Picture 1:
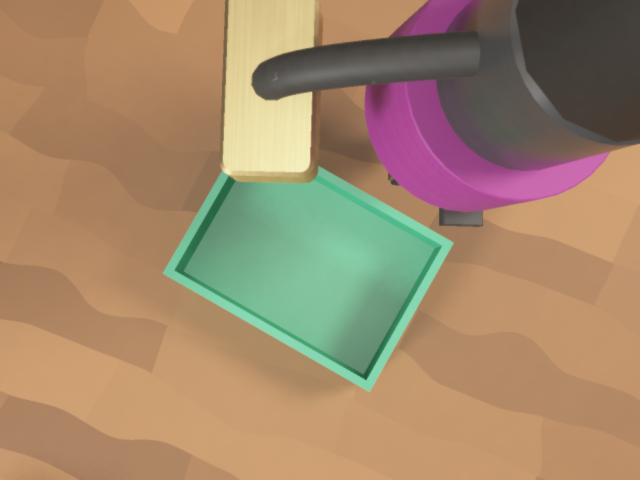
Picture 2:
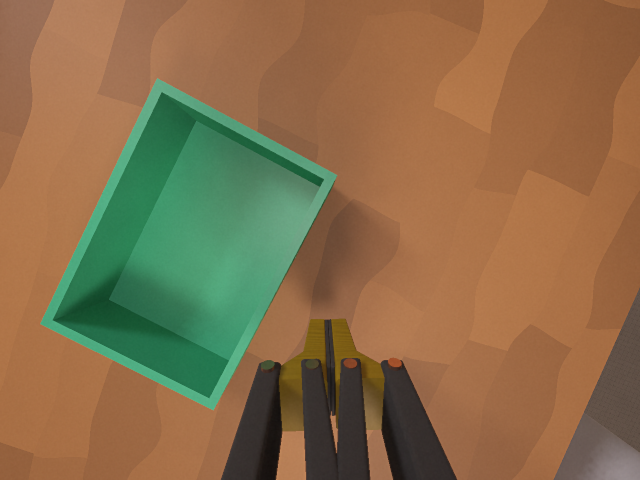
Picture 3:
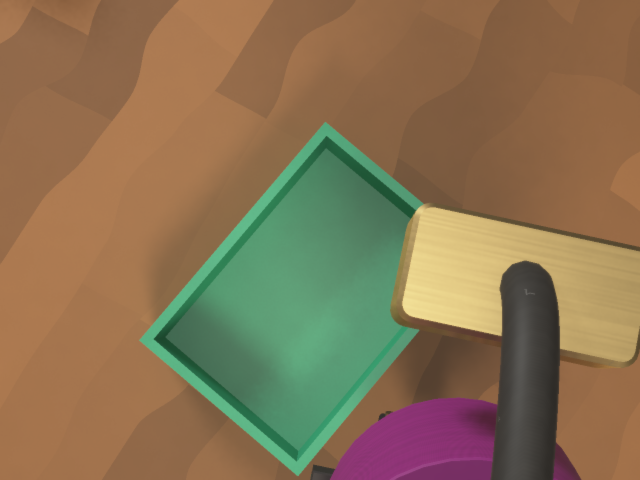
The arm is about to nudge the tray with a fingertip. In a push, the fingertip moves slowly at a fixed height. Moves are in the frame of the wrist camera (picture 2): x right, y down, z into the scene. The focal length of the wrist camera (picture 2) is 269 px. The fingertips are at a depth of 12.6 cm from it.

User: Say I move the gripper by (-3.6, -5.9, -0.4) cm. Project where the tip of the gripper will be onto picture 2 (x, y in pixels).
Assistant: (248, 213)

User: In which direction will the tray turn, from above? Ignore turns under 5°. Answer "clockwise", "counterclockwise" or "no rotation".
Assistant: counterclockwise
